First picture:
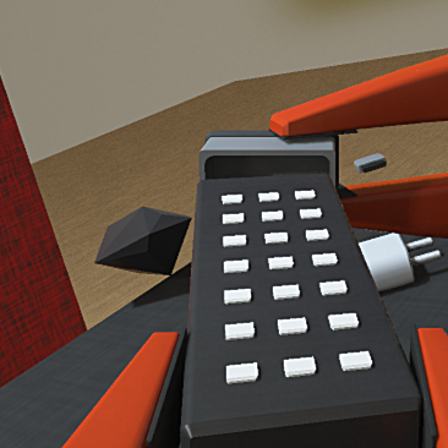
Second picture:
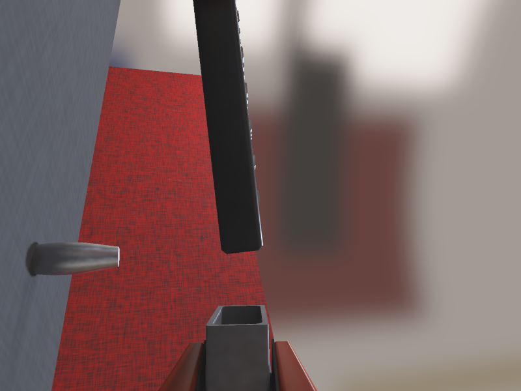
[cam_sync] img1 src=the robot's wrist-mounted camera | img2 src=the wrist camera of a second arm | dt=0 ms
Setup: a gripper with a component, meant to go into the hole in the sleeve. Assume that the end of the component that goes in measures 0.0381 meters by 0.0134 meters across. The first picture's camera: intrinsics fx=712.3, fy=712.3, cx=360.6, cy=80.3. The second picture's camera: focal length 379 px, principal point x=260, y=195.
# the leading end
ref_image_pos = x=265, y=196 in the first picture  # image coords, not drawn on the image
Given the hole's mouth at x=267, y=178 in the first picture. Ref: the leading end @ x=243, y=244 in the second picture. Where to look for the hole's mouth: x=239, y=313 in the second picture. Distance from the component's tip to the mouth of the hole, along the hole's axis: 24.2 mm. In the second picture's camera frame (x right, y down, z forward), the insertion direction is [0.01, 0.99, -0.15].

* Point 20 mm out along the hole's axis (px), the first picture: x=262, y=197
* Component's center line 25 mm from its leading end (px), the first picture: x=271, y=235
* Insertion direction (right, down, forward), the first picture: [-0.05, -0.14, 0.99]
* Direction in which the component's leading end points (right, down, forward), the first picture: [-0.19, -0.24, 0.95]
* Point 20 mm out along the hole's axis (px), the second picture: x=239, y=256
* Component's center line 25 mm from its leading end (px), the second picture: x=235, y=176
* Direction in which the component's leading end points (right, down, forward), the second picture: [0.11, 0.99, 0.00]
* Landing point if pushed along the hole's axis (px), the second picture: x=244, y=314
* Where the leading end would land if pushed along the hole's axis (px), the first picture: x=271, y=173
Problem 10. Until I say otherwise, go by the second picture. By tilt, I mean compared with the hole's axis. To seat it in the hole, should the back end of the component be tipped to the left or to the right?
right
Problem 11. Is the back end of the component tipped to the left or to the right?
left
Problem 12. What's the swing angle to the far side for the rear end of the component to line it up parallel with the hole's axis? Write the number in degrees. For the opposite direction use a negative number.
8.4
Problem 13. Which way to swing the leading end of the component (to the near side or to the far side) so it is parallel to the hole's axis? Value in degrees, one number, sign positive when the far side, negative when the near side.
-8.4
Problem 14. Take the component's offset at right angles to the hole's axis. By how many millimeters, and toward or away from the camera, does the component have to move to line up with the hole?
1 mm away from the camera.
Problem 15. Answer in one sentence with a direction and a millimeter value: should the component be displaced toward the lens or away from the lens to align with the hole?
It should be displaced 1 mm away from the lens.
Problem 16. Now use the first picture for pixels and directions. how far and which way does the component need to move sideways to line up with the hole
1 mm left
